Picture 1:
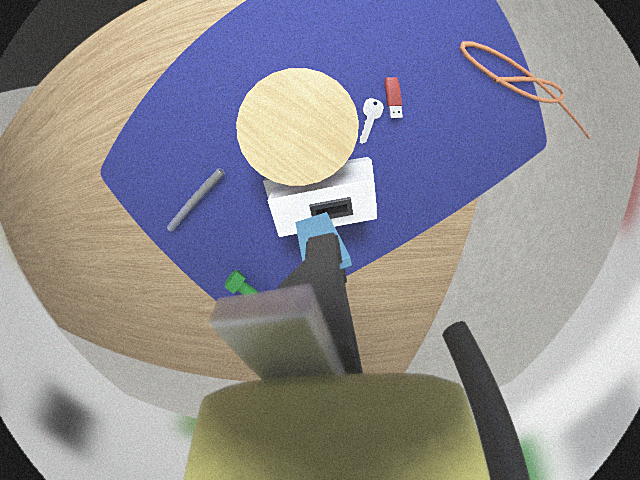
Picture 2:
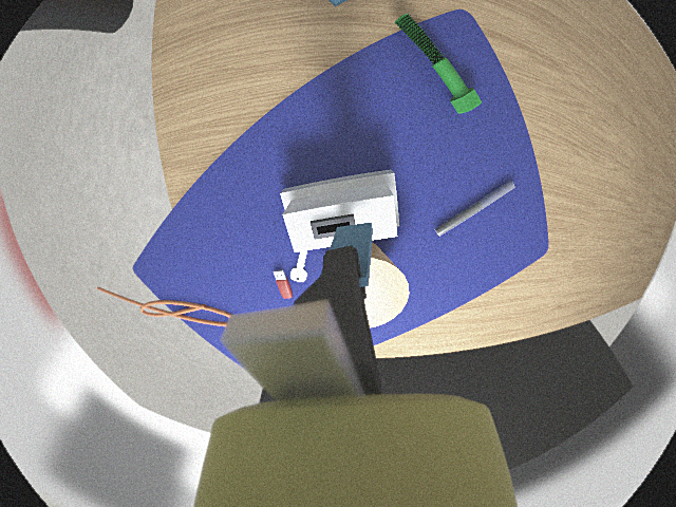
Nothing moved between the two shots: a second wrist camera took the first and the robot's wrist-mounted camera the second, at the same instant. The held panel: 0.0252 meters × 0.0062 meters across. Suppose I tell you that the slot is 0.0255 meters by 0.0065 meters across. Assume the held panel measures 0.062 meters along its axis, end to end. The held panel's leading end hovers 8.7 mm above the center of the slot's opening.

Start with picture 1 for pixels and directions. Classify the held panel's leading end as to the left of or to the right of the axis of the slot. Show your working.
Leading end at [311, 220], slot at [331, 210]
Gap along the axis ≈ 8.7 mm
Pushed straight in, it lands at [311, 215]
Its miss has a component of 20.3 px to the left
Scale that way ≈ 1.25 px/mm
Offset = 20.3 / 1.25 = 16.2 mm
Answer: left

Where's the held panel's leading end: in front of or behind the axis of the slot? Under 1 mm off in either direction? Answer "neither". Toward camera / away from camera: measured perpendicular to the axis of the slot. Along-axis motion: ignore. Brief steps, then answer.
Picture 1: leading end at [311, 220], slot at [331, 210]
Picture 2: leading end at [354, 228], slot at [333, 228]
Let g be the gap along the axis, d the offset away from picture 1's camera, and s the offset to the right in picture 1
s ≈ -16.2 mm
In picture 1 it looks 4.1 mm out along the axis: 0.41 g + 0.91 d + 0.1 s = 4.1
In picture 2 it looks -1.3 mm out along the axis: 0.43 g - 0.89 d + 0.17 s = -1.3
Solving: g = 8.5 mm, d = 2.5 mm
Answer: behind

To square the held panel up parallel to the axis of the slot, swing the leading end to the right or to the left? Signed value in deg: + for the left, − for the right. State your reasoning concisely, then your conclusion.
Leading end at [311, 220]
20 mm back along its center line: [316, 232]
If it were straight, that would be at [312, 233]
The difference has a component of 4.0 px to the right
At about 1.45 px/mm, that's 4.0 / 1.45 = 2.8 mm
Its back end leans asin(2.8 / 20) = 8° that way, so its leading end points to the left
Answer: -8

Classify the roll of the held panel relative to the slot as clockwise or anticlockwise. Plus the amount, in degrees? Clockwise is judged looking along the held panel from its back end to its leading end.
anticlockwise, 3 degrees
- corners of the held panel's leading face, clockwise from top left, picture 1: [295, 221], [326, 212], [328, 219], [297, 228]
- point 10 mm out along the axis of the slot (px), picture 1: [332, 215]
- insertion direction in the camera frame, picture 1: [-0.03, -0.50, 0.87]
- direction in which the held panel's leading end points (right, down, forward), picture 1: [-0.16, -0.47, 0.87]
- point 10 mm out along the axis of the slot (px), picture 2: [332, 234]
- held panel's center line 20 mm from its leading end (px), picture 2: [352, 242]
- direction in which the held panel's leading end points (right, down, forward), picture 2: [0.16, -0.53, 0.83]
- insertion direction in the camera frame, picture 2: [0.03, -0.51, 0.86]
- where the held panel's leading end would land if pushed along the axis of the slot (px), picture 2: [354, 223]
